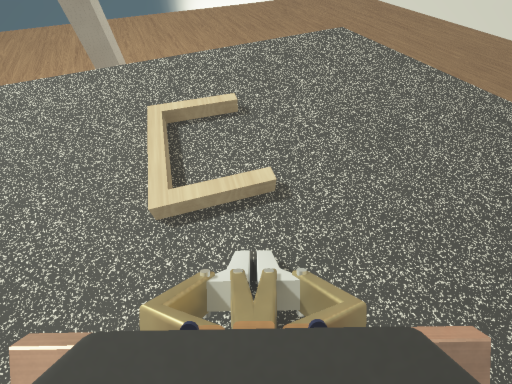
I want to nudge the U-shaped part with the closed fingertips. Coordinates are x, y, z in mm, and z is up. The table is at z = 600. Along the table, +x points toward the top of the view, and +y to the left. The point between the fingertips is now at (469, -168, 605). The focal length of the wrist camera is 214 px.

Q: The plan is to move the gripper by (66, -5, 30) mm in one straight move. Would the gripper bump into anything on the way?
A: No.
